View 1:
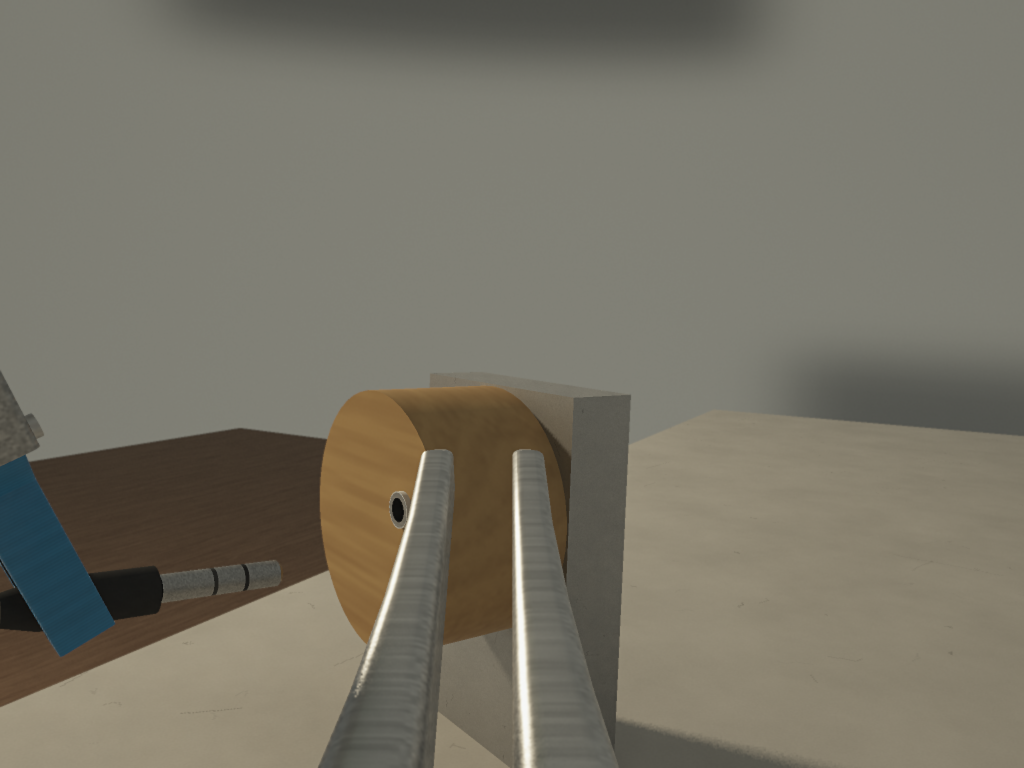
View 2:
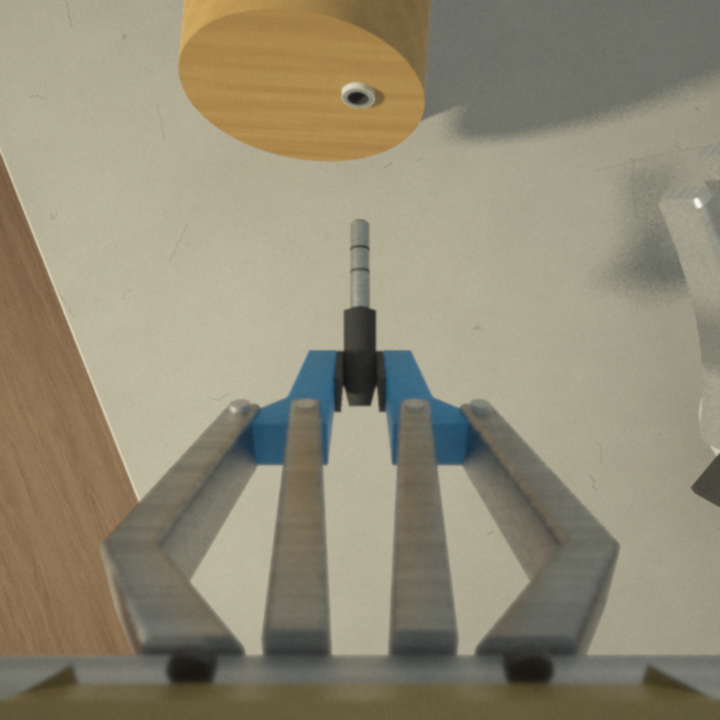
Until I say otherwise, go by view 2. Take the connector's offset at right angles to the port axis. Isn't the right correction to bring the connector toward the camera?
Yes

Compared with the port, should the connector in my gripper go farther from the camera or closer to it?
It should go closer to the camera.

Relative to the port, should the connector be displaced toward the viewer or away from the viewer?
Toward the viewer

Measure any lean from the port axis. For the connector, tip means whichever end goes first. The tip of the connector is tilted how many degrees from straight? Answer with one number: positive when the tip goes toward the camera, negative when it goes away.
-3.2°

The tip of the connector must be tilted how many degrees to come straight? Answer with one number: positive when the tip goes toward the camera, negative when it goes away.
+3.2°

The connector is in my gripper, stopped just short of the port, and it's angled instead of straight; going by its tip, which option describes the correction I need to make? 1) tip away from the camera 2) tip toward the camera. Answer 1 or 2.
2

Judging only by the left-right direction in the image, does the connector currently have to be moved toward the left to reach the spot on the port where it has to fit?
Yes

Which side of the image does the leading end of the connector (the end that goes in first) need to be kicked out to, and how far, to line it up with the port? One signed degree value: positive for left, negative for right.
-3.7°

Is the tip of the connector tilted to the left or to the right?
The tip is tilted to the left.

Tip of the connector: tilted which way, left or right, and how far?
3.7° to the left
